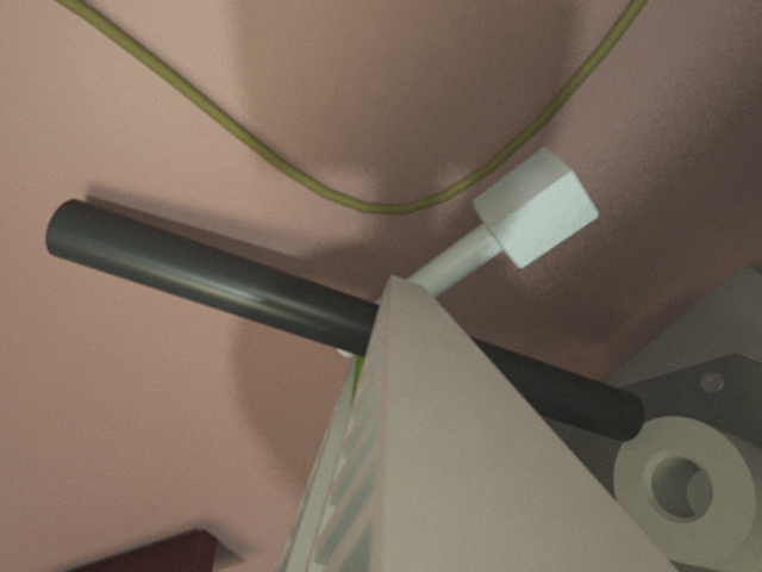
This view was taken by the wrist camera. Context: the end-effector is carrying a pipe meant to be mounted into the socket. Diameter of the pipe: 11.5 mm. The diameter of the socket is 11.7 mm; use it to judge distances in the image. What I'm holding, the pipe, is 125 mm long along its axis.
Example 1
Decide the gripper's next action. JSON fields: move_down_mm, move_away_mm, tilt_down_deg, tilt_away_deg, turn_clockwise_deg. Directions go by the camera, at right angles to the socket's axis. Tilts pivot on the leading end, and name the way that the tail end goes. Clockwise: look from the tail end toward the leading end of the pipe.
{"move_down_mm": 10.4, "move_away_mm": -12.5, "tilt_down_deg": -1, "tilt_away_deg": -13, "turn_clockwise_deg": 0}
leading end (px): (625, 416)
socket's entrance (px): (675, 485)
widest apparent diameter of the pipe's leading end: 50 px
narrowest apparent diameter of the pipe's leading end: 37 px
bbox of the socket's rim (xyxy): [647, 455, 706, 516]
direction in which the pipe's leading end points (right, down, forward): [0.93, 0.33, 0.16]
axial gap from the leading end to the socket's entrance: 2.7 mm
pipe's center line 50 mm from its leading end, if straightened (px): (454, 351)
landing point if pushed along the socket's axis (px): (632, 419)
